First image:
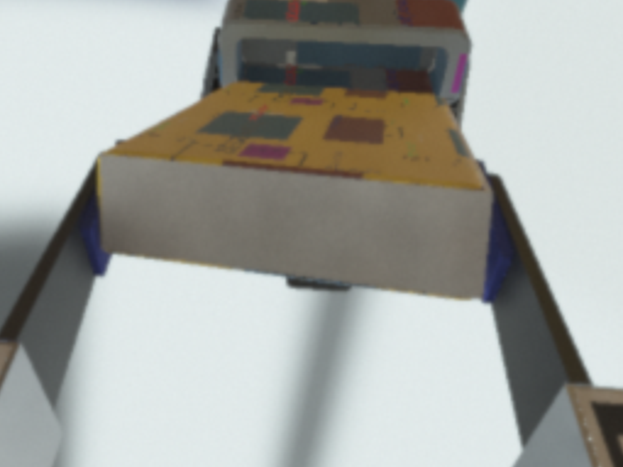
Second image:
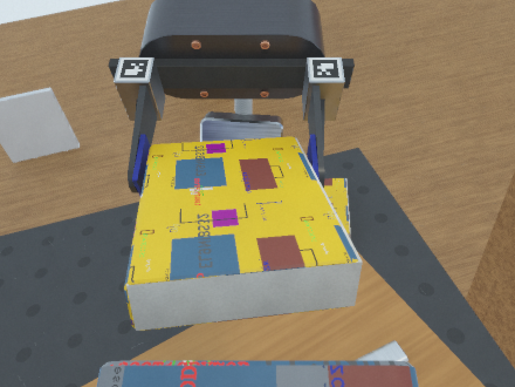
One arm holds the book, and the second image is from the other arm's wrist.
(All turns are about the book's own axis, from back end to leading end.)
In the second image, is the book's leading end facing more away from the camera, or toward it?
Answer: toward

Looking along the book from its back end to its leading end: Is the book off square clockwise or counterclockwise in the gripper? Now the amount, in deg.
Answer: 1° counterclockwise

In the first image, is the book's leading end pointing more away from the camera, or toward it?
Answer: away
